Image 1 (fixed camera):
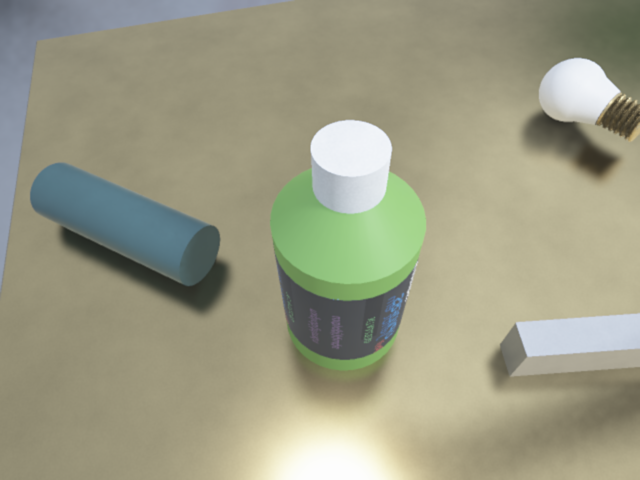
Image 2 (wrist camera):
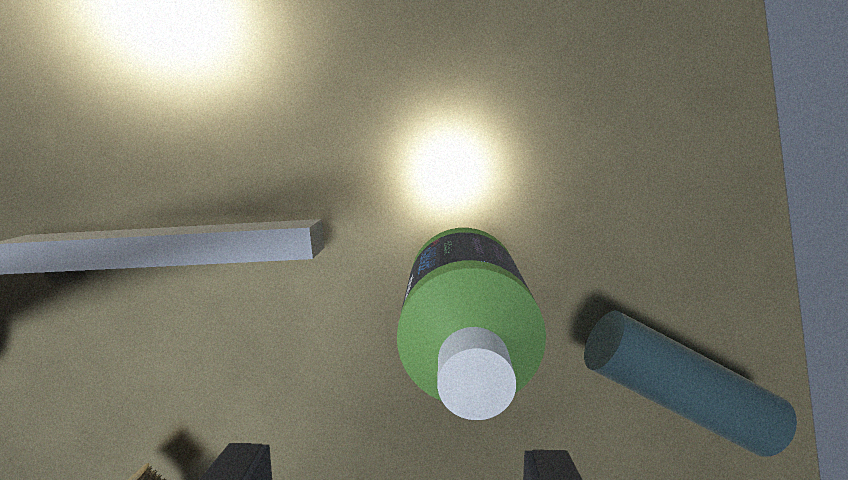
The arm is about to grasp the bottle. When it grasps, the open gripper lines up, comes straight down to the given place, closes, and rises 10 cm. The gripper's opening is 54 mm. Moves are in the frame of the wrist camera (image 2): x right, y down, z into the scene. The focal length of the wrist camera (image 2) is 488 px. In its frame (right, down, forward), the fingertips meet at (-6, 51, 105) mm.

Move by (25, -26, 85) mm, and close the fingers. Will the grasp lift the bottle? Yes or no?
No

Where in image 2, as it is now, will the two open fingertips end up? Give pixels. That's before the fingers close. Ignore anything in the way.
(404, 303) and (543, 305)

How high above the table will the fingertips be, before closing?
108 mm
